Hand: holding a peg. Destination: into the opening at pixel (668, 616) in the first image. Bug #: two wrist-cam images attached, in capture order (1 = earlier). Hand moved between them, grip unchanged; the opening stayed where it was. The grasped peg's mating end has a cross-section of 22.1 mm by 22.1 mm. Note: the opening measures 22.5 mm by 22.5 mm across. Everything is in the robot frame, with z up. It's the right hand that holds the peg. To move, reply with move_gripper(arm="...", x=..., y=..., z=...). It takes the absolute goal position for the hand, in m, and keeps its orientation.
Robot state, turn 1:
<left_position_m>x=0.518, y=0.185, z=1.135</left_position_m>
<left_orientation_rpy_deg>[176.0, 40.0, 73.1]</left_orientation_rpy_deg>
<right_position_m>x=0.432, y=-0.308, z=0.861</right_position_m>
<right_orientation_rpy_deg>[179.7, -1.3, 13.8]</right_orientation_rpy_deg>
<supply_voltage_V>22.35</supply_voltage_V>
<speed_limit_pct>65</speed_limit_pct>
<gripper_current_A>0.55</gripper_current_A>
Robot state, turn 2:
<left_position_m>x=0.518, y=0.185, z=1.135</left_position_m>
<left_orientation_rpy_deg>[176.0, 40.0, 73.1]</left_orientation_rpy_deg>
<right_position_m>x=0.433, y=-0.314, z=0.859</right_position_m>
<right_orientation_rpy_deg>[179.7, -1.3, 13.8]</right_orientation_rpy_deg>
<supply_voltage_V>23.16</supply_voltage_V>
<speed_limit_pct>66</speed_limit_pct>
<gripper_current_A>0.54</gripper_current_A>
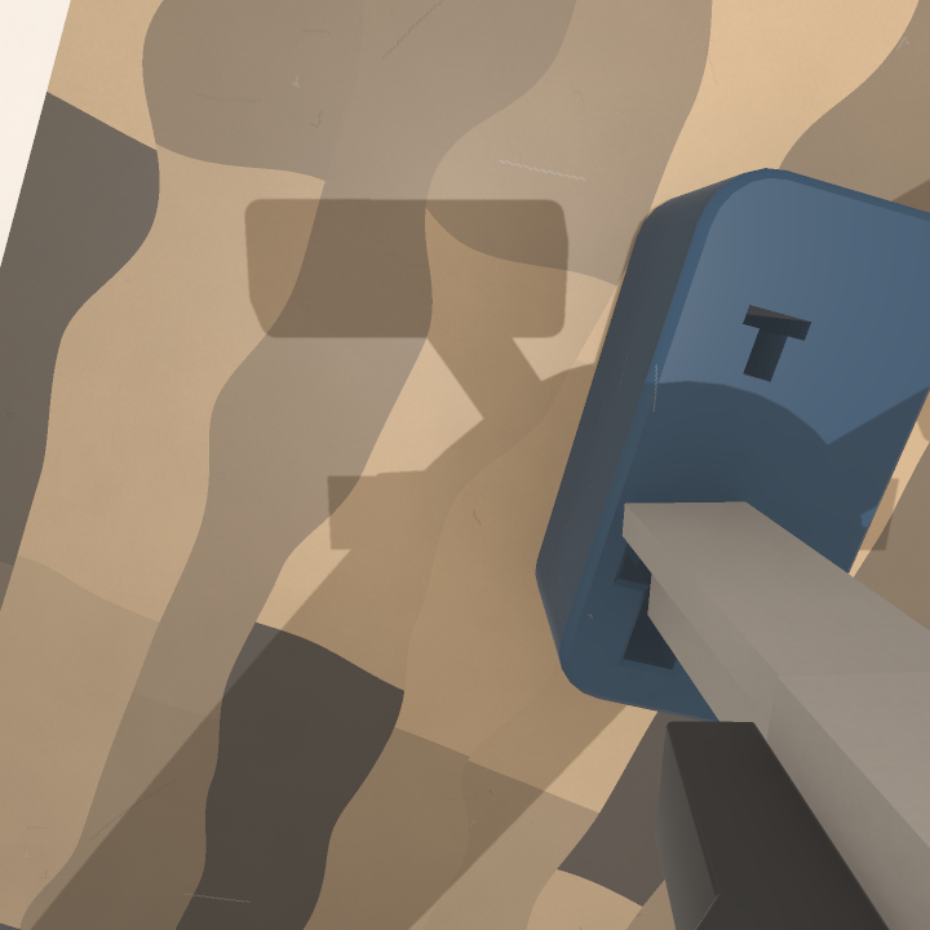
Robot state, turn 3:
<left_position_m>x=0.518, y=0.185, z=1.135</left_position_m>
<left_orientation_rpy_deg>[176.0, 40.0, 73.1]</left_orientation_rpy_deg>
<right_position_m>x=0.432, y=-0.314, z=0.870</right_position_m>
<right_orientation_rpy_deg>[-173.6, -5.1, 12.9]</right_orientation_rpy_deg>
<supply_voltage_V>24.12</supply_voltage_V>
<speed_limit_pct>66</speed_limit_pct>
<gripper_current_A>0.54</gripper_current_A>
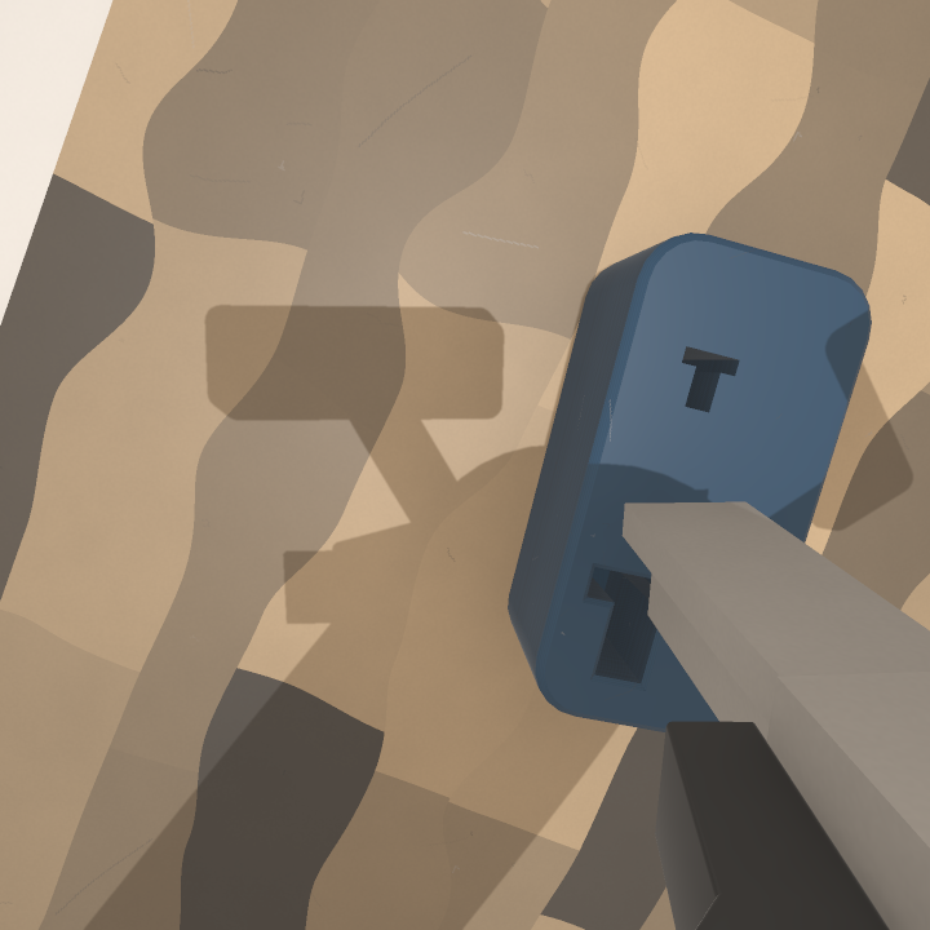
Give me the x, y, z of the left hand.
x=0.518, y=0.185, z=1.135
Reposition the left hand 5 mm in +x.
move_gripper(arm="left", x=0.523, y=0.185, z=1.135)
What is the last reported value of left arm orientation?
[176.0, 40.0, 73.1]
